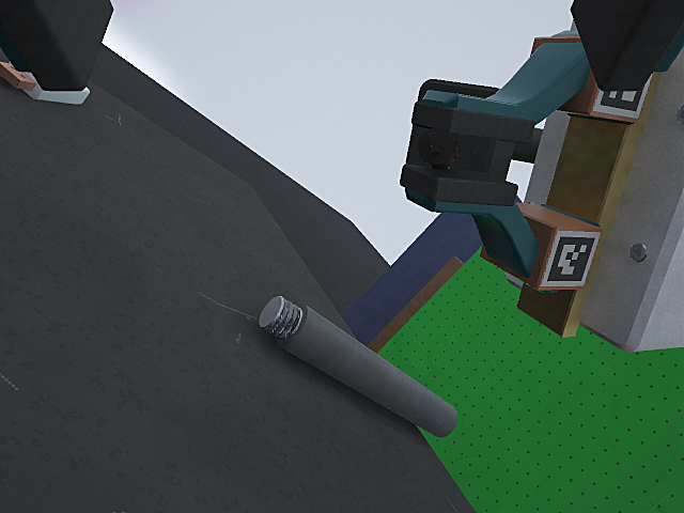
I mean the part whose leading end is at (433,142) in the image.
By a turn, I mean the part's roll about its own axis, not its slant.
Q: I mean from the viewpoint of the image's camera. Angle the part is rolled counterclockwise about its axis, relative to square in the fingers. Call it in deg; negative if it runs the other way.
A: 17.9
